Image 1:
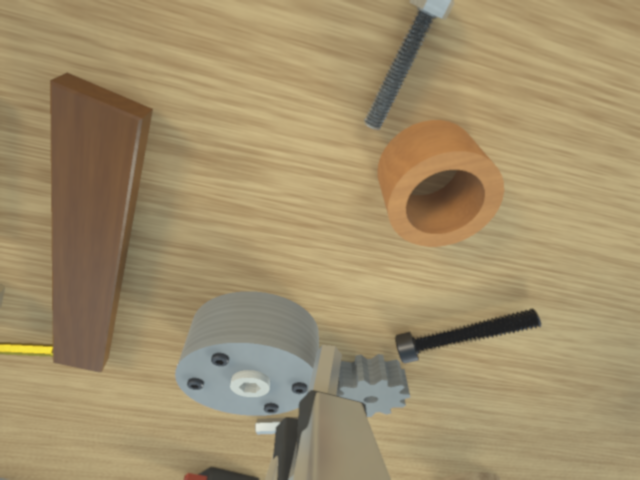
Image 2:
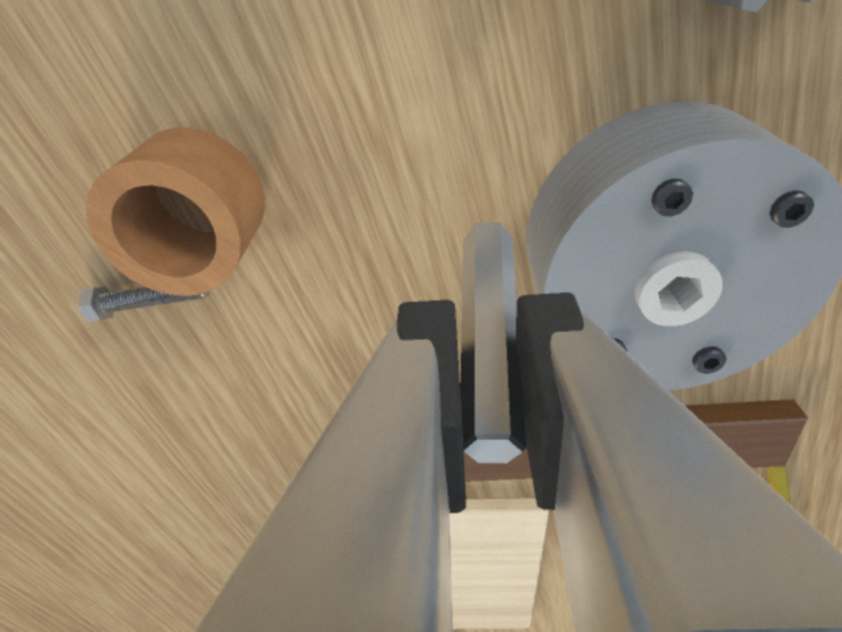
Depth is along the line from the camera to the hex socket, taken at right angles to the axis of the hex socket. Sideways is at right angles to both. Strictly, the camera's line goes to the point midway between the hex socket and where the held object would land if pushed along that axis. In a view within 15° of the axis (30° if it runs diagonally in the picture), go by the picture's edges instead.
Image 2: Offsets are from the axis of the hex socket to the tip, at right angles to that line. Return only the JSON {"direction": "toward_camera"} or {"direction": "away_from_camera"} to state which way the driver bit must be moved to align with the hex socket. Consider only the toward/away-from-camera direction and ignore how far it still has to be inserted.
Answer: {"direction": "away_from_camera"}

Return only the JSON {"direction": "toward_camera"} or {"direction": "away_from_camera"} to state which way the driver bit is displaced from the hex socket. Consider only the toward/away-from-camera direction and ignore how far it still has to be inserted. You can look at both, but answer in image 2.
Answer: {"direction": "toward_camera"}

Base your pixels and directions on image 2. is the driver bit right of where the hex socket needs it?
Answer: no

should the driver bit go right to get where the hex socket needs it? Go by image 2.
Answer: yes

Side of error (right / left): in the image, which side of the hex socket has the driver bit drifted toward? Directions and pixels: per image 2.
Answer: Left

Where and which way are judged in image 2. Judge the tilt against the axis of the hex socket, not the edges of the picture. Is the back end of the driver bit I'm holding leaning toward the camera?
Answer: No.

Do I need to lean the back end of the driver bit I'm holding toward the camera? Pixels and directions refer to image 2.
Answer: Yes.

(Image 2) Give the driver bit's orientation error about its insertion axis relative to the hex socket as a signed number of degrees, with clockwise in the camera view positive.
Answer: -11°

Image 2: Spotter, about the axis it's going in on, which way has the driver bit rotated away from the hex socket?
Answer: Counterclockwise

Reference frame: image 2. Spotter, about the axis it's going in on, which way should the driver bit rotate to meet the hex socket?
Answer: Clockwise

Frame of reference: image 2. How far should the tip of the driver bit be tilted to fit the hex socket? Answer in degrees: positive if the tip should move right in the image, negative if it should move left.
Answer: -10°

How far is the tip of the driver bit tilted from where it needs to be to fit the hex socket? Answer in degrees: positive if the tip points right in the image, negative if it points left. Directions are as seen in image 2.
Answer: +10°

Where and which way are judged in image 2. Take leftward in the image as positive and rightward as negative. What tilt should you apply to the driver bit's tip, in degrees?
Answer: 10°
